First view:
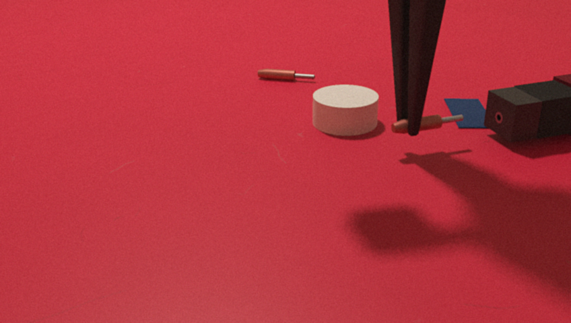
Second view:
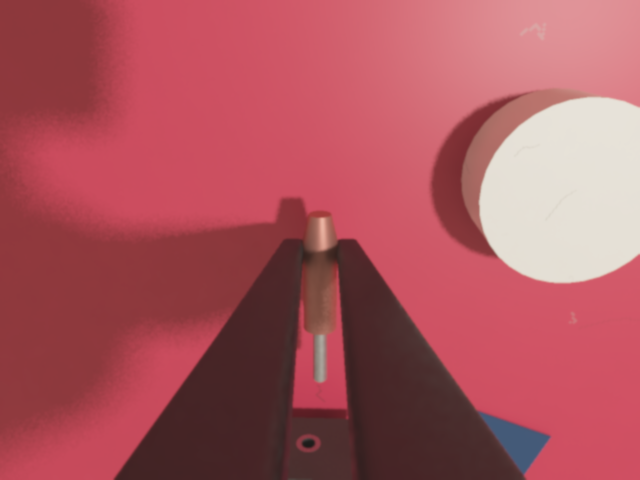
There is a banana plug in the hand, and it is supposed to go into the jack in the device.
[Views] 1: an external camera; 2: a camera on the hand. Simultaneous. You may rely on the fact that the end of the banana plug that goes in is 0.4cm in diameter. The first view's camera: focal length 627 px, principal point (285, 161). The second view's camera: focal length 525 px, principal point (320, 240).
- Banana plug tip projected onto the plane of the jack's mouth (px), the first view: (495, 112)
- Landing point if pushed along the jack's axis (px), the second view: (320, 448)
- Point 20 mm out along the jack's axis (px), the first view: (473, 121)
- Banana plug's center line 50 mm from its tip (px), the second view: (320, 218)
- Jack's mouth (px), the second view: (308, 443)

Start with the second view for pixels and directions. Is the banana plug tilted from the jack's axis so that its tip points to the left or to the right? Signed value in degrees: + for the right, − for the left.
0

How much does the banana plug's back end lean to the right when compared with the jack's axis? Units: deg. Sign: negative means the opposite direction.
0
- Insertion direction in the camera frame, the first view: [0.95, -0.15, 0.28]

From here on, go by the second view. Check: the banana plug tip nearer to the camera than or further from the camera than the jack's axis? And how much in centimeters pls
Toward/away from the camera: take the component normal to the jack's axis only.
Nearer, 0.25 cm

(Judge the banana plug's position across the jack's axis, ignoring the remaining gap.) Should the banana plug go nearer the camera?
No
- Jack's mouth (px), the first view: (498, 117)
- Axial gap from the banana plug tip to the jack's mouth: 2.61 cm
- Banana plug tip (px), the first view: (462, 117)
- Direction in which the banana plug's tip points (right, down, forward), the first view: [0.95, -0.15, 0.28]

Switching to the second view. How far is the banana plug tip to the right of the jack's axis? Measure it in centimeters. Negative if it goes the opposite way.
+0.36

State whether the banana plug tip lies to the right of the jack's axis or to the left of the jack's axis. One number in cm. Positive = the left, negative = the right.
-0.36
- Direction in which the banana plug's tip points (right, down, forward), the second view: [0.00, 0.93, 0.37]

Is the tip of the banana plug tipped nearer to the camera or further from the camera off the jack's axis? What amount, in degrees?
0°
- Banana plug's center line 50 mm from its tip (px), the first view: (395, 128)
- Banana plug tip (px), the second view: (320, 379)
